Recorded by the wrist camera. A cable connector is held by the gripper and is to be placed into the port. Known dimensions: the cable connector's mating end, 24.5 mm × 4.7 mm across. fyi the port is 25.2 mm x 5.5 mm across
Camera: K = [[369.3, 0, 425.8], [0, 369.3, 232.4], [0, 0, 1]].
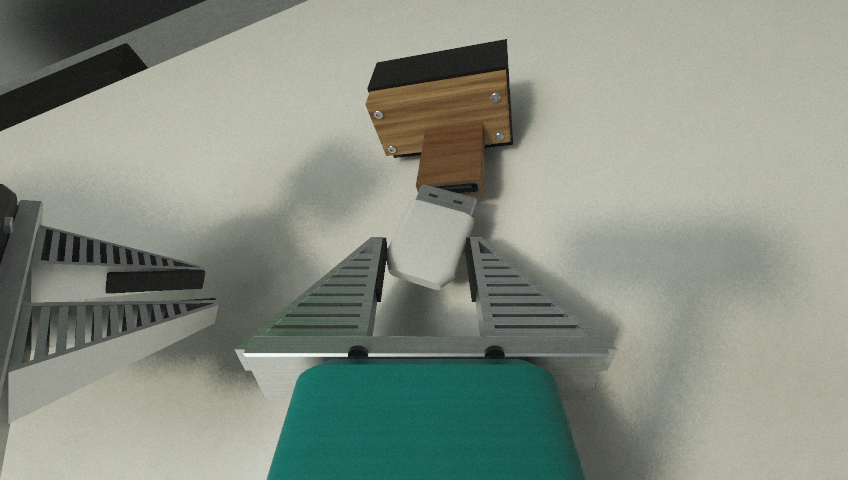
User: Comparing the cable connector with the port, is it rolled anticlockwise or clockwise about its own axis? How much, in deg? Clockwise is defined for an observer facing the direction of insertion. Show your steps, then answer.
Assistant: Across its tip, its midline runs from (421, 186) to (476, 201)
Matched to the port, that would run from (422, 191) to (476, 197)
So it's rolled about 13° clockwise
Final answer: clockwise, 13°

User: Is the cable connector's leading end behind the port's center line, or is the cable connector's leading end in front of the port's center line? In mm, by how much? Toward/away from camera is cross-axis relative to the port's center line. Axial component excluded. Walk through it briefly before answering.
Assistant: Tip at (448, 193), port at (449, 189)
Gap along the axis ≈ 6.4 mm
Pushed straight in, it lands at (449, 183)
Its miss has a component of 6.3 px toward the viewer
Scale that way ≈ 1.59 px/mm
Offset = 6.3 / 1.59 = 4.0 mm
Final answer: in front, 4.0 mm

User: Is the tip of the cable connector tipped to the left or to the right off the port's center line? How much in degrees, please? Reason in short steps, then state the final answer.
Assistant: Tip at (448, 193)
30 mm back along its center line: (425, 252)
If it were straight, that would be at (443, 251)
The difference has a component of 18.1 px to the left
At about 2.6 px/mm, that's 18.1 / 2.6 = 7.0 mm
Its back end leans asin(7.0 / 30) = 13° that way, so its tip points to the right
Final answer: right, 13°

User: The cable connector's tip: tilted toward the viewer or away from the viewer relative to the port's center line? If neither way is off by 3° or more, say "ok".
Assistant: toward
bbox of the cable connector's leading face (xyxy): [421, 184, 476, 203]
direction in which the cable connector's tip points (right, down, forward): [0.33, -0.81, 0.49]
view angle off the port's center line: 46°
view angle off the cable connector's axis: 54°
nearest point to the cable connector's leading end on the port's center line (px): (448, 200)
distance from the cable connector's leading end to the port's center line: 4.0 mm
